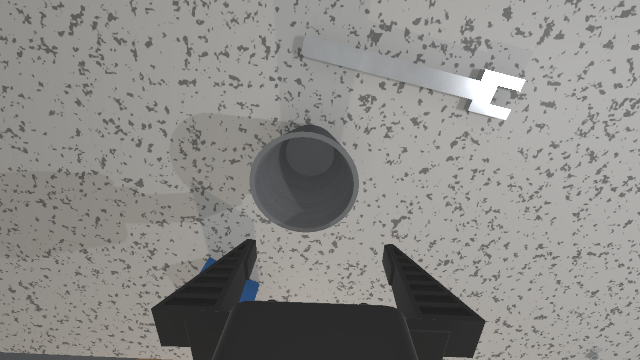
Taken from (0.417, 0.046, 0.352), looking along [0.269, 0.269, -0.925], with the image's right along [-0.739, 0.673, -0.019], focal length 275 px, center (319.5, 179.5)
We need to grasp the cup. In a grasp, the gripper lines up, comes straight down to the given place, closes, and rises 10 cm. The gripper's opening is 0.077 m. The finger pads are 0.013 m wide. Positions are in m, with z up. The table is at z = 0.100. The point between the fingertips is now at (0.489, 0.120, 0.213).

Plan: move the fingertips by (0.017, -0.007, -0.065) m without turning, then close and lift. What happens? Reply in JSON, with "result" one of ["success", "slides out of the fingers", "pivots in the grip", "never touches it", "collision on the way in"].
{"result": "slides out of the fingers"}

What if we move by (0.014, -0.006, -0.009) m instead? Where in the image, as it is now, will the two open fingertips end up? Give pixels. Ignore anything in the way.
(237, 246) and (357, 250)

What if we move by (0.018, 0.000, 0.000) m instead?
(237, 264) and (359, 268)

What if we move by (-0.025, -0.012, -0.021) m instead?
(277, 195) and (397, 199)

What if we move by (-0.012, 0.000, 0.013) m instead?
(265, 251) and (404, 256)

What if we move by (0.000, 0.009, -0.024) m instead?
(273, 235) and (383, 238)

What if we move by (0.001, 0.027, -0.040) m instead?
(293, 239) and (393, 242)

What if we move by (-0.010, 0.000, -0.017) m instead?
(272, 224) and (389, 228)

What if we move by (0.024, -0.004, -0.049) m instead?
(247, 223) and (344, 226)
